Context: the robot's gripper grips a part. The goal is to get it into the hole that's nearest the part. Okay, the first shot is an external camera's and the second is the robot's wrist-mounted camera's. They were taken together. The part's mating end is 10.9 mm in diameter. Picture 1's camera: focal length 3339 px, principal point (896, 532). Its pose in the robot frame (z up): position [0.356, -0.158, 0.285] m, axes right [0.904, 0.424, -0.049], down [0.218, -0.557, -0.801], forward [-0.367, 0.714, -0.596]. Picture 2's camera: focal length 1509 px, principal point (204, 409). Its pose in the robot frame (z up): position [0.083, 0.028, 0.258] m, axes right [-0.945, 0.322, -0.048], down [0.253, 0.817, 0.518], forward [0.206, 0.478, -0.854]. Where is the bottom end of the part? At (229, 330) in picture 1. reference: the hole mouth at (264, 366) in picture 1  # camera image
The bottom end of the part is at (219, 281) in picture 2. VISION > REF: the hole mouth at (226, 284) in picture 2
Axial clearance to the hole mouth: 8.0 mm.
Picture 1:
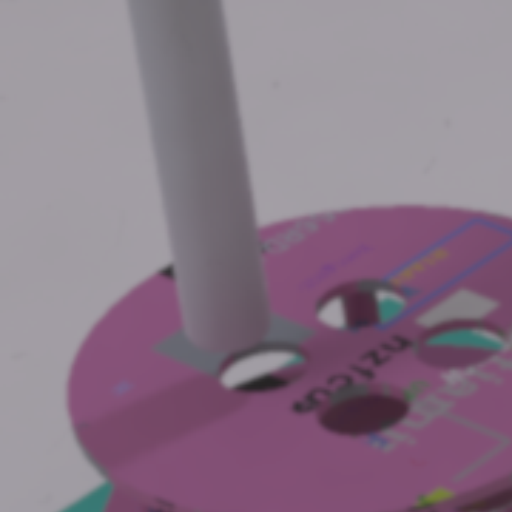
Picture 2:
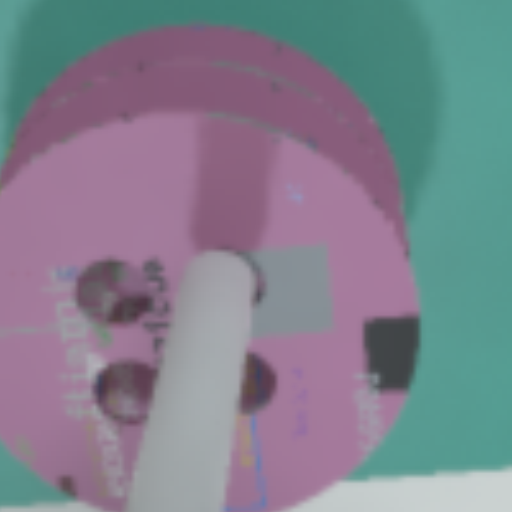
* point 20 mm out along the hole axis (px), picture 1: (238, 232)
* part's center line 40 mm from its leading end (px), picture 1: (183, 51)
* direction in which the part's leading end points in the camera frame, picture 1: [0.01, 0.78, 0.62]
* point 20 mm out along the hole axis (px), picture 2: (221, 348)
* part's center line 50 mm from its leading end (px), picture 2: (181, 470)
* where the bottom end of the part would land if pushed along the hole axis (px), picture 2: (221, 257)
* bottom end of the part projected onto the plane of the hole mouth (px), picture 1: (240, 383)

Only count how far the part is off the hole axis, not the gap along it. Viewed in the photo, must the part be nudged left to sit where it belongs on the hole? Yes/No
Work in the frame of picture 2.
No

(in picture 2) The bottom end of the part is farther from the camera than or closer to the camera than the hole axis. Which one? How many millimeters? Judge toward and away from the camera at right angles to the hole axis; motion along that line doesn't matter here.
closer, 4 mm

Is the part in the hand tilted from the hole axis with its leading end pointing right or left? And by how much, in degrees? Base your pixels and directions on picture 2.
right, 3°

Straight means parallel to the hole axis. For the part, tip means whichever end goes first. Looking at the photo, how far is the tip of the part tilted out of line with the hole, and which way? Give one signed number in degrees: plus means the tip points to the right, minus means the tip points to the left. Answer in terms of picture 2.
3°

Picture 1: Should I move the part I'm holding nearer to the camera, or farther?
I should move it farther.

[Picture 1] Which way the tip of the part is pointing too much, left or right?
It points too much to the left.

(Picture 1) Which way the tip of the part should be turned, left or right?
It should be turned to the right.

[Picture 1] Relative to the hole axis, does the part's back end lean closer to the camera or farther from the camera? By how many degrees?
closer, 2°

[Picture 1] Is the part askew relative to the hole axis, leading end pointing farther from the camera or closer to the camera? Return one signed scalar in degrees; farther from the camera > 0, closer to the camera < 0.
2
